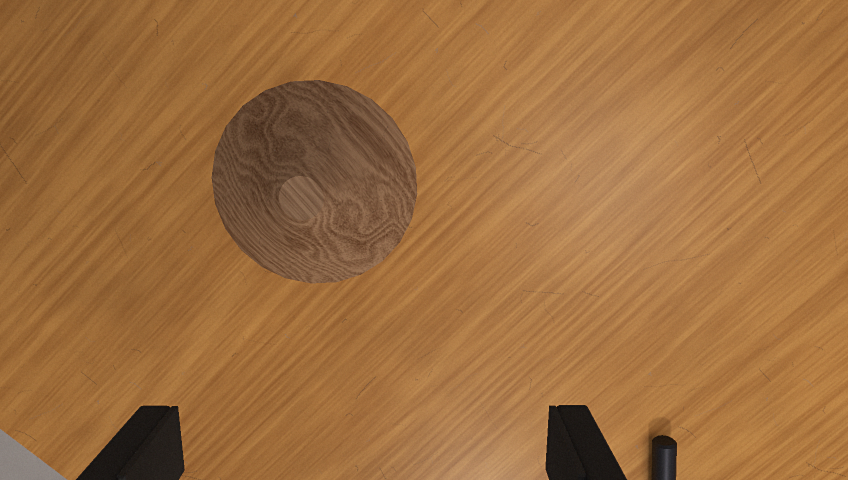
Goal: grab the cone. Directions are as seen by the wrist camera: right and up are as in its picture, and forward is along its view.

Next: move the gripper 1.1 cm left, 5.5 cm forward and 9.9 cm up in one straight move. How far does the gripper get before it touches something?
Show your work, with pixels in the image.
Path of the gripper's tip: (365, 437) to (346, 30)
Height above the table: 13.4 cm to 5.7 cm
Nothing is in the way.
Answer: All the way

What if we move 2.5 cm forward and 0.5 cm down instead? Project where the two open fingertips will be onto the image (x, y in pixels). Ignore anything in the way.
(224, 425) and (525, 425)

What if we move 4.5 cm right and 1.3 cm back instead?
(411, 462) and (819, 461)

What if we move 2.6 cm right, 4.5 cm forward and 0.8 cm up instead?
(346, 351) and (609, 351)
